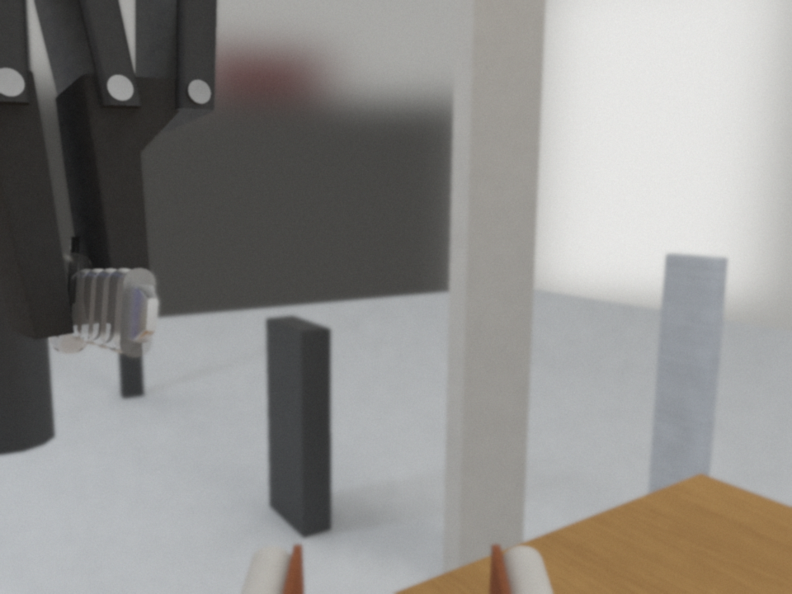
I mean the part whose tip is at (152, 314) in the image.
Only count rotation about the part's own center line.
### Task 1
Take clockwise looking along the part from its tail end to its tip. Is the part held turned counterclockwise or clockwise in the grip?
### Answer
Counterclockwise
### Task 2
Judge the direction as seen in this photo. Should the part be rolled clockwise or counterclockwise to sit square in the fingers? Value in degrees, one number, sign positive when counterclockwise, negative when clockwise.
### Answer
11.4
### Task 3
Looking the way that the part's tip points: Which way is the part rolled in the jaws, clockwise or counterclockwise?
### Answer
Counterclockwise
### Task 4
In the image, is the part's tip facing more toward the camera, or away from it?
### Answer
Toward
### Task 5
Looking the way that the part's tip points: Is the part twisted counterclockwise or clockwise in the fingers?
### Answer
Counterclockwise
